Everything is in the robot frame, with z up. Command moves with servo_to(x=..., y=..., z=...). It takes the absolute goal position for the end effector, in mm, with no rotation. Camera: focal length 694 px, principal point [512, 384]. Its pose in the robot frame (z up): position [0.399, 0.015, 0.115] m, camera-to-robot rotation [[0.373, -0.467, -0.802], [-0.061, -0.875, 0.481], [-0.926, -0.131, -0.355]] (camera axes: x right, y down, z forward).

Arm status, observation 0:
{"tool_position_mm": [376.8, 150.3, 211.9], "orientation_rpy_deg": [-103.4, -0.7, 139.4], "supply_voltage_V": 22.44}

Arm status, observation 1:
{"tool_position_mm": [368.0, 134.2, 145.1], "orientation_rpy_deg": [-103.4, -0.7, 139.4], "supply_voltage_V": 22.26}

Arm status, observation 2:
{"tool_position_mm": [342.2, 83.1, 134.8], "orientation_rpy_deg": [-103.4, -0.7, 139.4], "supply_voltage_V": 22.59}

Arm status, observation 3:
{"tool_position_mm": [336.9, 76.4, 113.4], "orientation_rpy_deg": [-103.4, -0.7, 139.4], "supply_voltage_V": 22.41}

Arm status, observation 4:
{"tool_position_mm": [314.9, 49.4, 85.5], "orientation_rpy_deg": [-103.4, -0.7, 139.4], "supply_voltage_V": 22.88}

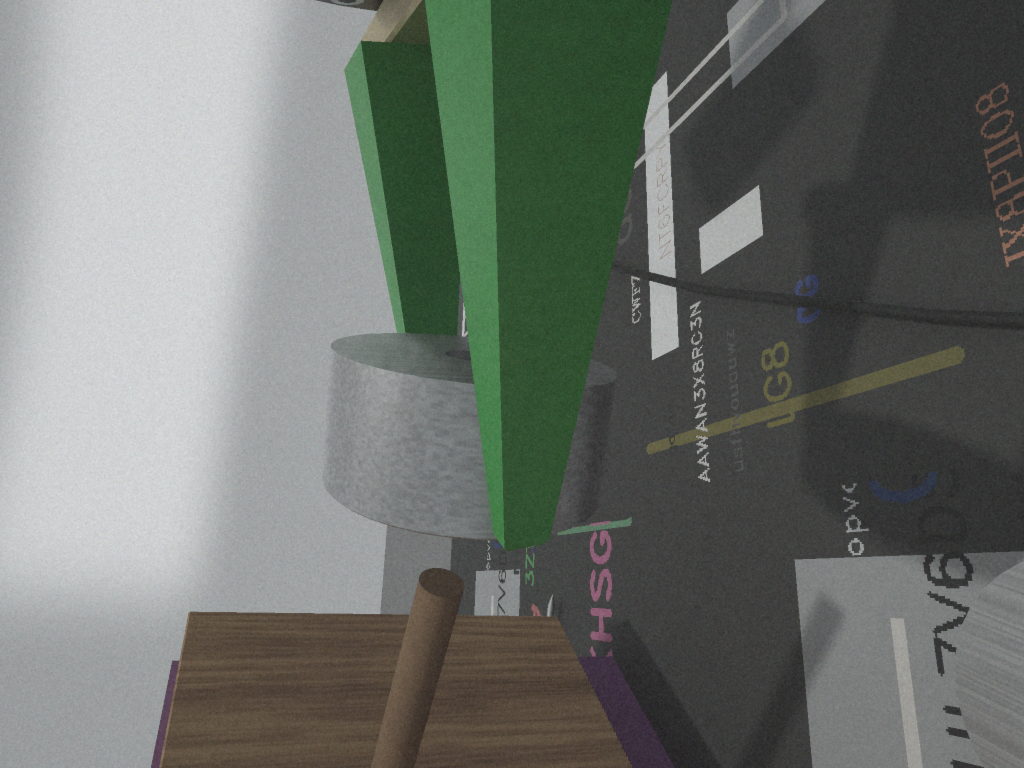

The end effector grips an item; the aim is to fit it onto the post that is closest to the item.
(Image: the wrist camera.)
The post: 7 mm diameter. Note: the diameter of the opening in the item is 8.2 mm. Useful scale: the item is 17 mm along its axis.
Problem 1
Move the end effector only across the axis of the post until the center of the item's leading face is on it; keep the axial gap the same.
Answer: servo_to(x=312.7, y=52.1, z=83.4)

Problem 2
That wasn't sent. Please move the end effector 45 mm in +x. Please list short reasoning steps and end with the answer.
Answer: Now at [314.9, 49.4, 85.5]
Move by [45.0, 0.0, 0.0]
x: 314.9 + 45.0 = 359.9
y: 49.4 + 0.0 = 49.4
z: 85.5 + 0.0 = 85.5
Answer: servo_to(x=359.9, y=49.4, z=85.5)

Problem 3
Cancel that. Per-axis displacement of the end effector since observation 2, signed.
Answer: [-27.3, -33.7, -49.3]
